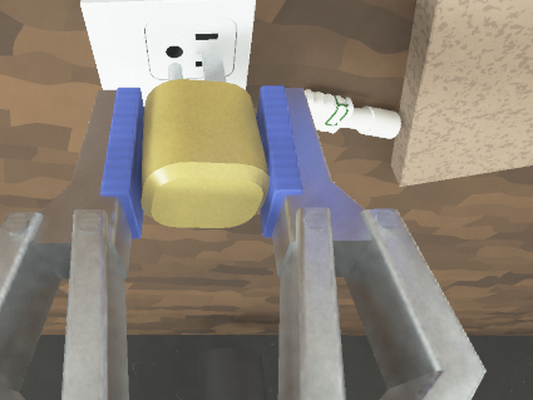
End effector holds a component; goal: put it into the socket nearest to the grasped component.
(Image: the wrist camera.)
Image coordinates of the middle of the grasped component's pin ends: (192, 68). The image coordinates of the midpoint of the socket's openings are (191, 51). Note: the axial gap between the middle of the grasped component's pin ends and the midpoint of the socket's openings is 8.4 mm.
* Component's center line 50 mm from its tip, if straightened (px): (200, 210)
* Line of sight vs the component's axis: 40 degrees
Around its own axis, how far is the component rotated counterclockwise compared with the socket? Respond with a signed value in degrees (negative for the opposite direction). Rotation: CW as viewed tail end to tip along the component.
-10
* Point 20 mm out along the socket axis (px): (194, 95)
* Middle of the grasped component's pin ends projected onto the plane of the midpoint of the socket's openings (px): (191, 51)
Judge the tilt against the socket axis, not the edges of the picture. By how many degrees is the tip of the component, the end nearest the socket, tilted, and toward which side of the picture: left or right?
2° to the left
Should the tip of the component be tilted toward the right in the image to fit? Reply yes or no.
yes
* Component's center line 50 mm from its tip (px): (206, 199)
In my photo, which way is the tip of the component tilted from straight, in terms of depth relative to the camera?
Away from the camera
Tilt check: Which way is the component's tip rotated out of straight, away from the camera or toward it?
The tip is rotated 6° away from the camera.
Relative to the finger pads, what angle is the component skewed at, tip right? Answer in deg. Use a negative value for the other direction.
-4
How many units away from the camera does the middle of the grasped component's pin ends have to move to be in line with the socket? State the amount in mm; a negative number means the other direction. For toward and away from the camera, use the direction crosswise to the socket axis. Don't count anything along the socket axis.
0
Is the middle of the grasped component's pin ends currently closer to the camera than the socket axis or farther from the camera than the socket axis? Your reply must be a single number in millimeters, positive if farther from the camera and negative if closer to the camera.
0
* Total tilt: 6 degrees
